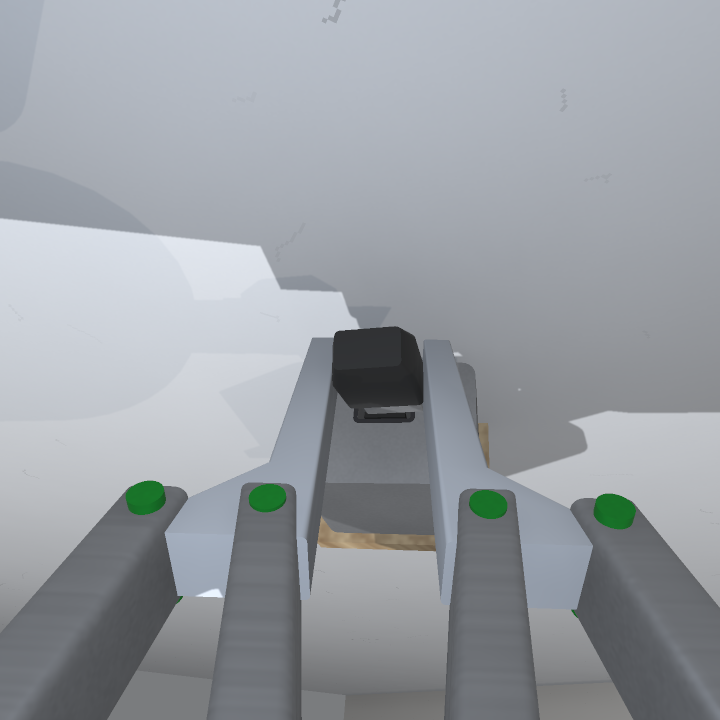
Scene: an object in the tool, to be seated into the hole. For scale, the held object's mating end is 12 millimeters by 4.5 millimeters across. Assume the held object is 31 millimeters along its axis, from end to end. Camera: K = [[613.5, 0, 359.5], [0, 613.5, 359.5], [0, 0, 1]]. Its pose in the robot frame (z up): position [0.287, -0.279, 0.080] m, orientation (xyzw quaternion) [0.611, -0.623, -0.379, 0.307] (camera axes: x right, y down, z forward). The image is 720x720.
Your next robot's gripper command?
Tilt the object's back end 4 deg to the right and 10 deg away from the viewer, pivoting on its tip. Turn it 2 deg clockwise, as seen from its back end. Move the object 2.7 mm to the left and 5.1 mm away from the viewer. Then push it straight in.

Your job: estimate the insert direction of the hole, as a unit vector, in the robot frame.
[-0.99, -0.12, 0.00]

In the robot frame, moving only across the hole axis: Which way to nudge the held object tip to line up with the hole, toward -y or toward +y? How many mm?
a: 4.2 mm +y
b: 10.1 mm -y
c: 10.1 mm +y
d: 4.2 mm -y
a

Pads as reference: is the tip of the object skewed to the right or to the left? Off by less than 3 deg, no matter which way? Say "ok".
right
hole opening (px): (384, 409)
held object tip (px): (395, 402)
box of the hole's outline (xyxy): [357, 399, 411, 419]
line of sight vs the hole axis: 29 deg
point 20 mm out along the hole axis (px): (369, 364)
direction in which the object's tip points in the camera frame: [0.20, 0.36, 0.91]
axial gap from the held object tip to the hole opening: 10.6 mm
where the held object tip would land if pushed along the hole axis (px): (401, 424)
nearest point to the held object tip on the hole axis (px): (376, 387)
